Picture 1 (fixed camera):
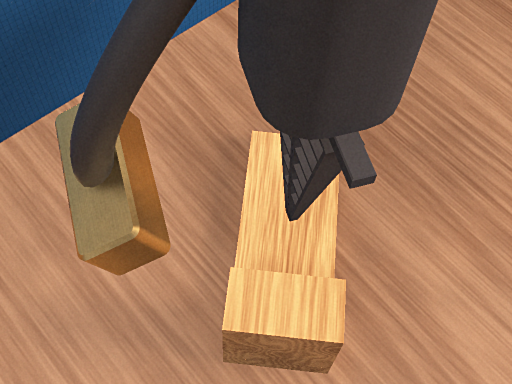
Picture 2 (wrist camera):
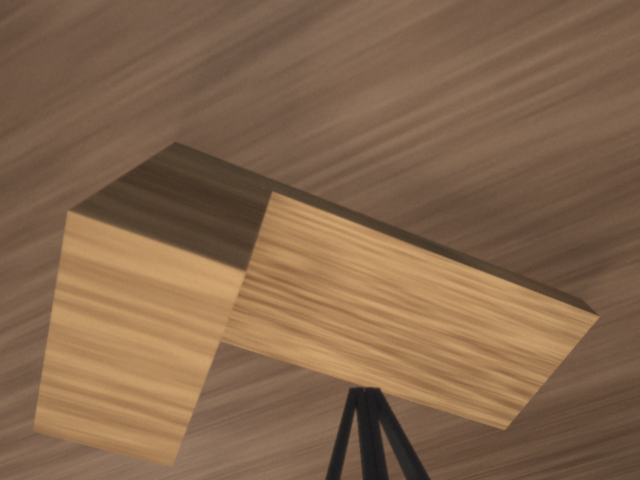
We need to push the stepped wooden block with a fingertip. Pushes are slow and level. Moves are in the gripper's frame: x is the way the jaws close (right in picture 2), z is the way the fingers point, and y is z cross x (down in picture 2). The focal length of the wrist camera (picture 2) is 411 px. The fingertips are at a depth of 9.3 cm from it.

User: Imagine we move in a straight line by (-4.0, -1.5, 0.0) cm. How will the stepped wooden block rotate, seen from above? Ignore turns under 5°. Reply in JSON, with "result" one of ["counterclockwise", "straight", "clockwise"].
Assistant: {"result": "straight"}

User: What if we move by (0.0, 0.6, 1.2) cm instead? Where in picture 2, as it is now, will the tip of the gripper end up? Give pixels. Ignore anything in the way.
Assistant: (358, 374)

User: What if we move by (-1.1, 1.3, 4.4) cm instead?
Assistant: (317, 324)

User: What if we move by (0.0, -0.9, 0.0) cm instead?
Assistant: (365, 362)
